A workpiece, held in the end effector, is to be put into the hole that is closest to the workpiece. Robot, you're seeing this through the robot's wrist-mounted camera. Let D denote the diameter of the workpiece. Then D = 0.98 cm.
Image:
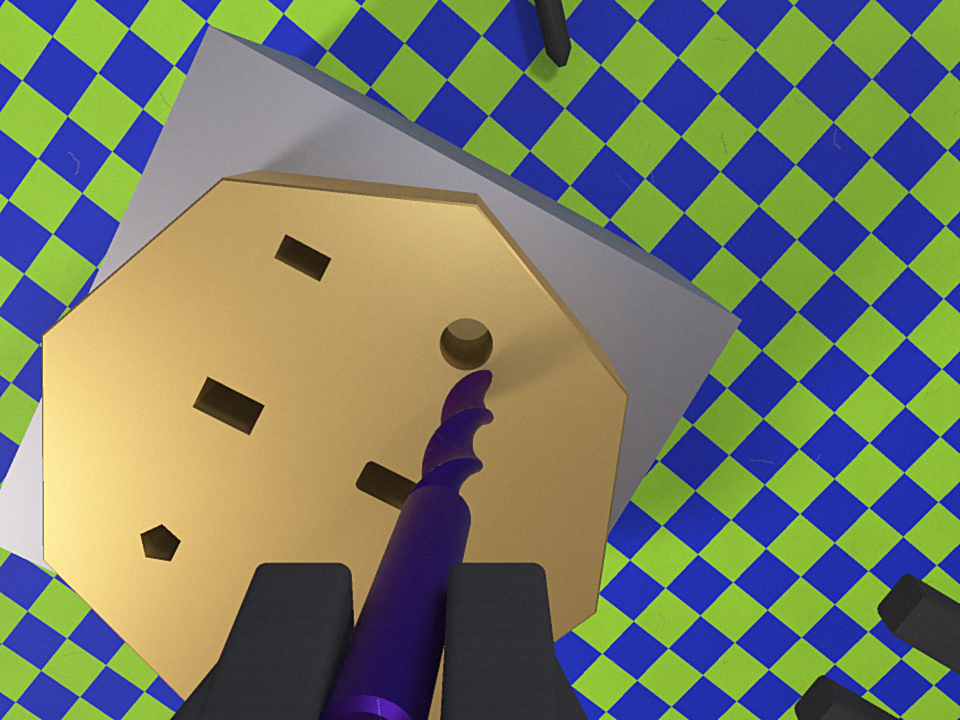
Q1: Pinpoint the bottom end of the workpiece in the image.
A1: (475, 388)

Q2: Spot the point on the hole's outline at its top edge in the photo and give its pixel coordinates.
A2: (466, 318)

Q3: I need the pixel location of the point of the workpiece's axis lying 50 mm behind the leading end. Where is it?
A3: (446, 484)

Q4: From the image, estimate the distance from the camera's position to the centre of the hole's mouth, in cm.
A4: 19.0 cm

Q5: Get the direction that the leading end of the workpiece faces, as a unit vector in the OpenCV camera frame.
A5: [0.08, -0.26, 0.96]

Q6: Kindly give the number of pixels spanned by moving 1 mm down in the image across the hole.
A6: 4.9

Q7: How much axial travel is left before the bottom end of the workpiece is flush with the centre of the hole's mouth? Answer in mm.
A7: Can't tell exactly from nearly end-on: roughly 0 to 5 mm. A look from the side would settle it.

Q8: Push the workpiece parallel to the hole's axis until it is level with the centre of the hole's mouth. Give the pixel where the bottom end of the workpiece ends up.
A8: (475, 386)

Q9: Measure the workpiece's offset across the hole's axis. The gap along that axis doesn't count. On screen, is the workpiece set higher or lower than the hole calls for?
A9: lower

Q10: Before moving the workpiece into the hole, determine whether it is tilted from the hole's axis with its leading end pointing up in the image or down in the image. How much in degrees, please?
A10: up, 1.1°

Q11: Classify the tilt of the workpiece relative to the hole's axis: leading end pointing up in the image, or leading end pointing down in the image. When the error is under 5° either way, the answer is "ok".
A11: ok

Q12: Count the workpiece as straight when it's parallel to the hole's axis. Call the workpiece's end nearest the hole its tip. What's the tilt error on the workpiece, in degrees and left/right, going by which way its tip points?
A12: 4.8° right

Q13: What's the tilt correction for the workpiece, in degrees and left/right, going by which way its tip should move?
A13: 4.8° left
